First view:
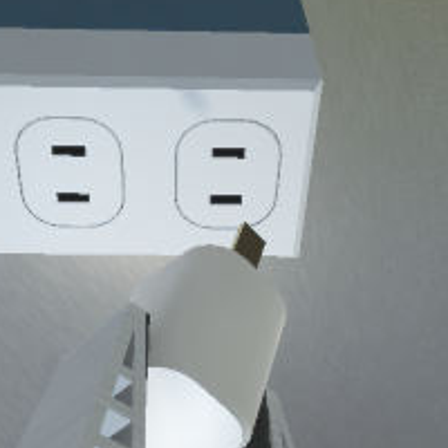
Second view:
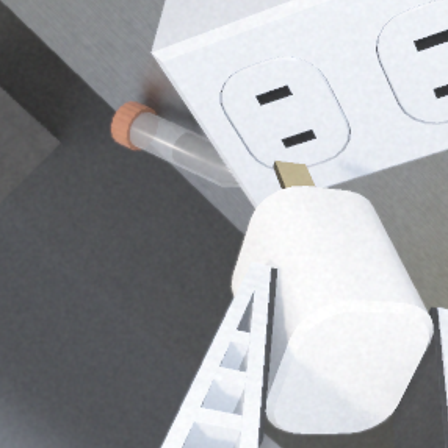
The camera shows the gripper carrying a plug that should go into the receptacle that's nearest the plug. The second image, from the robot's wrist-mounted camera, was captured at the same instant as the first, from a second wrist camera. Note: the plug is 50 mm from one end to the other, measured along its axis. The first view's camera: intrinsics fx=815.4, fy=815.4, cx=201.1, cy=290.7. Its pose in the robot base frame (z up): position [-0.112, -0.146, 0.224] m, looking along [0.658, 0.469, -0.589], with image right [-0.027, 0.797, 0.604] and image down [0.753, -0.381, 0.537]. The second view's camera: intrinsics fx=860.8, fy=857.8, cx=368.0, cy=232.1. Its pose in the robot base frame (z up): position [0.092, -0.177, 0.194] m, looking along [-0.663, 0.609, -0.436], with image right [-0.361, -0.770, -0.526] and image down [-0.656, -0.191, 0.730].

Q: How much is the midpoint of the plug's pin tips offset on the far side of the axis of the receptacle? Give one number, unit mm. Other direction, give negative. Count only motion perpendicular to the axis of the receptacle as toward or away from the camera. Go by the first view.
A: 1
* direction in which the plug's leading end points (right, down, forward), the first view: [0.26, -0.62, 0.74]
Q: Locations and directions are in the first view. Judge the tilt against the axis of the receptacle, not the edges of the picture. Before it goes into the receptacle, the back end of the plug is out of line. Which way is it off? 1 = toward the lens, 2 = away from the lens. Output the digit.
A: 1
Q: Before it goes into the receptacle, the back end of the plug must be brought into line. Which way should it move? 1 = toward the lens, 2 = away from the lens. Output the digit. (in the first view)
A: 2
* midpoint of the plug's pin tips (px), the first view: [232, 247]
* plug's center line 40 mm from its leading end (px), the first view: [176, 383]
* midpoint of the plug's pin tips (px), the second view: [280, 191]
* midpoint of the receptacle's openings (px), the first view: [227, 176]
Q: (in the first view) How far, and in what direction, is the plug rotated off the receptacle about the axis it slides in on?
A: 42 degrees clockwise
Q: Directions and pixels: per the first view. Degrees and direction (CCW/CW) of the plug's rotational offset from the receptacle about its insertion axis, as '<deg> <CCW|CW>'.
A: 42 CW
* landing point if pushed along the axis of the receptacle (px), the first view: [226, 180]
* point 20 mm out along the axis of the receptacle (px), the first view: [231, 229]
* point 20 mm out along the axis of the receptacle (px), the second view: [282, 177]
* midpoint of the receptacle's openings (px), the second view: [286, 117]
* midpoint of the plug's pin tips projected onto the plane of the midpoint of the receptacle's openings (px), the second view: [285, 114]
